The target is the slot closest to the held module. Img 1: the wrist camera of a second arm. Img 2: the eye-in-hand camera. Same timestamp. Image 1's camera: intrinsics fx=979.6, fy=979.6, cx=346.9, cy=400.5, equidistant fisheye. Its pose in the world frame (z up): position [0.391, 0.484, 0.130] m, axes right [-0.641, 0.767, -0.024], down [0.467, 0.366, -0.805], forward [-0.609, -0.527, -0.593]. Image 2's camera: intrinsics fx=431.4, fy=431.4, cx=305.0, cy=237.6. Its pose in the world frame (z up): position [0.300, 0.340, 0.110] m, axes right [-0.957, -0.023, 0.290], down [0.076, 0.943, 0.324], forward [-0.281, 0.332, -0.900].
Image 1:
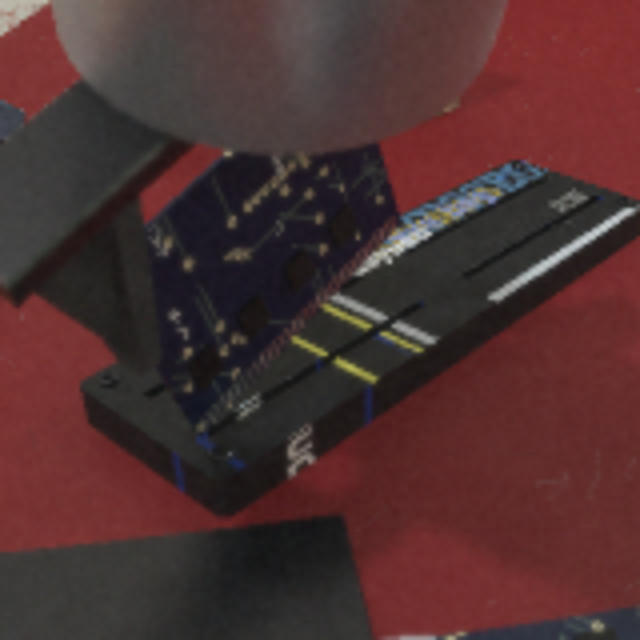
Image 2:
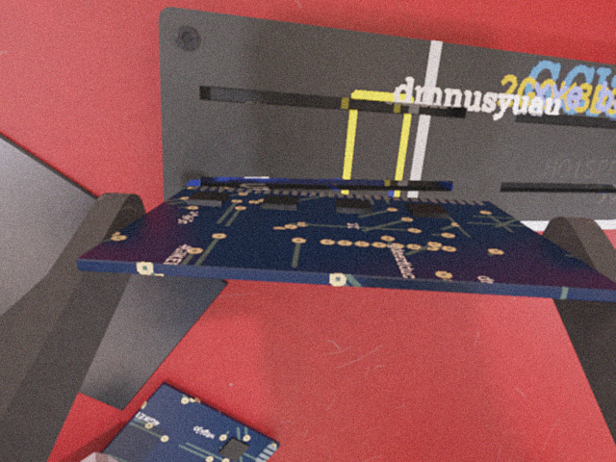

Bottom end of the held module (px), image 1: [305, 322]
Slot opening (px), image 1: [323, 361]
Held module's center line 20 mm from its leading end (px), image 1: [276, 253]
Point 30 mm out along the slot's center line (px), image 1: [318, 238]
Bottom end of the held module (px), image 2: [337, 196]
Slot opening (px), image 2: [338, 184]
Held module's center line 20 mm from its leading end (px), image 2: [340, 221]
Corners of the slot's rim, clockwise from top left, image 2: [201, 176], [452, 181], [450, 191], [201, 188]
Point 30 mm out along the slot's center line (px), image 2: [394, 218]
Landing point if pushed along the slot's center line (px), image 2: [319, 184]
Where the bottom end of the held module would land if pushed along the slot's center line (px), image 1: [308, 371]
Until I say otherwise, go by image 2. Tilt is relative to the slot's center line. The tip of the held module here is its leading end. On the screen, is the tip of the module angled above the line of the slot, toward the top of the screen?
No
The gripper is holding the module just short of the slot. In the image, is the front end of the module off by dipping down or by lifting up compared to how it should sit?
down
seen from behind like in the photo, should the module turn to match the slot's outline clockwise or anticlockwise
clockwise
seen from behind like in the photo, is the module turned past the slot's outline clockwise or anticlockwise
anticlockwise
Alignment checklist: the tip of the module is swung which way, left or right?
right
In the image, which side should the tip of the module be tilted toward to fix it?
Left
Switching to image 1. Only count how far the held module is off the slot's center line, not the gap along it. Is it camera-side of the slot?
Yes.
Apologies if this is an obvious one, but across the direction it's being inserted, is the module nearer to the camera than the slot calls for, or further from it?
nearer
